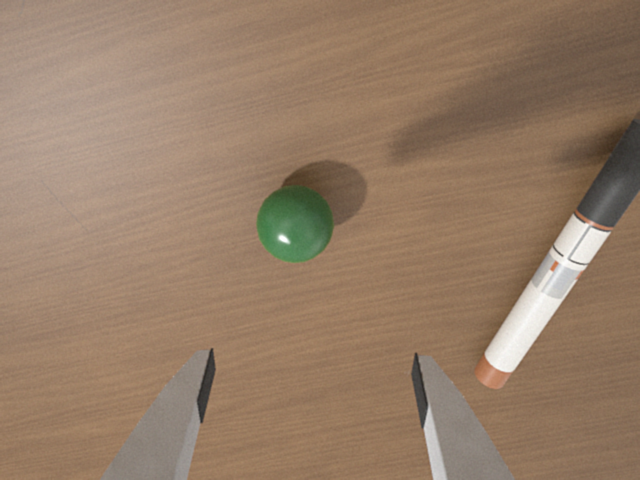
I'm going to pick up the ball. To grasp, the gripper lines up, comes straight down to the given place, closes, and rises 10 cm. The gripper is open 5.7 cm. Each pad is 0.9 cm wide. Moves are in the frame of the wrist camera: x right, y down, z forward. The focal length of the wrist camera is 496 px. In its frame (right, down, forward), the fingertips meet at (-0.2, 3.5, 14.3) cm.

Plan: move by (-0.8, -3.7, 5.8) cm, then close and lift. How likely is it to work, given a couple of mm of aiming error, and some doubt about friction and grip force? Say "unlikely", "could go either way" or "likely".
could go either way

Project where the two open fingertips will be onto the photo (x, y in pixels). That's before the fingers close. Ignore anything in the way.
(225, 234) and (366, 237)
